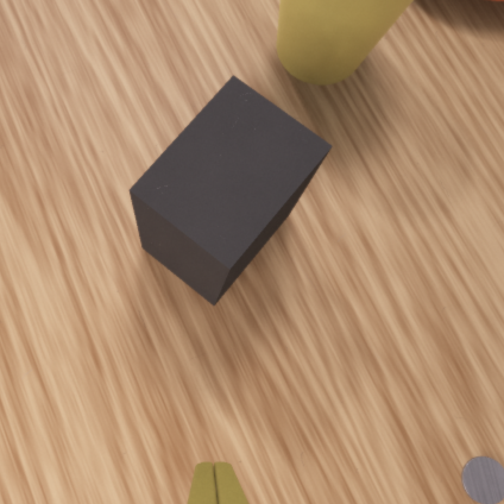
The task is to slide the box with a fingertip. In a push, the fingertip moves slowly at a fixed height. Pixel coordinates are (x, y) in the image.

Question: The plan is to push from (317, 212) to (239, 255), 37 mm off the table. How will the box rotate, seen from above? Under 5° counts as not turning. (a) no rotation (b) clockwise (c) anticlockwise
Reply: b
